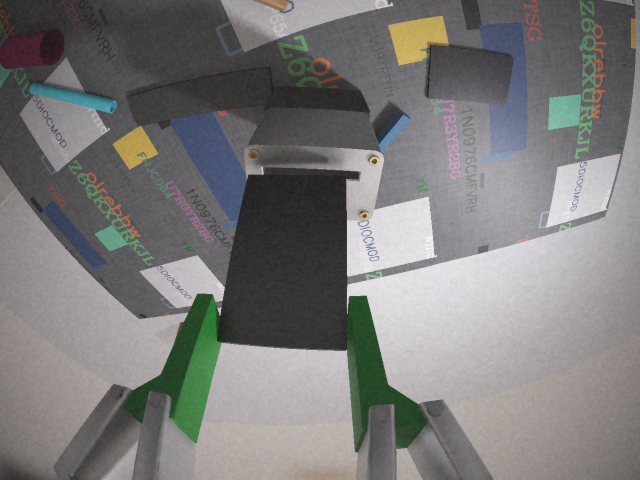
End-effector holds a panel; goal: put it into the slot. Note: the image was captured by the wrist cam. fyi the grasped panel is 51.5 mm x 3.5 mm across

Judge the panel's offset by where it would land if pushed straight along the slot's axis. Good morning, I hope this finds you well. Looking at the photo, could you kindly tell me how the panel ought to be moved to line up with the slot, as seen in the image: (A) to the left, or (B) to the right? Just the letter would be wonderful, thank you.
B
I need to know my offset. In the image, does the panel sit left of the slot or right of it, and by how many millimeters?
Left of it, 7.5 mm
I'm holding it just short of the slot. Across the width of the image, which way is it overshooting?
To the left.
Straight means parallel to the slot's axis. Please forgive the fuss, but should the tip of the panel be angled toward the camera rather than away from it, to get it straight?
No
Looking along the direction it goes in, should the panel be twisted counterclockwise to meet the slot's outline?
No.
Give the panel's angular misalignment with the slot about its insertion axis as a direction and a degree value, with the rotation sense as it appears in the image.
anticlockwise 3 deg
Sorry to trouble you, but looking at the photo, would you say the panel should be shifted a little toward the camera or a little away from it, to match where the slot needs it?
away
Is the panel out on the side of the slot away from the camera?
No
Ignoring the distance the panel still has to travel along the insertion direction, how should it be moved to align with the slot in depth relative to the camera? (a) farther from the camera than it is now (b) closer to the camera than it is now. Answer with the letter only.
a
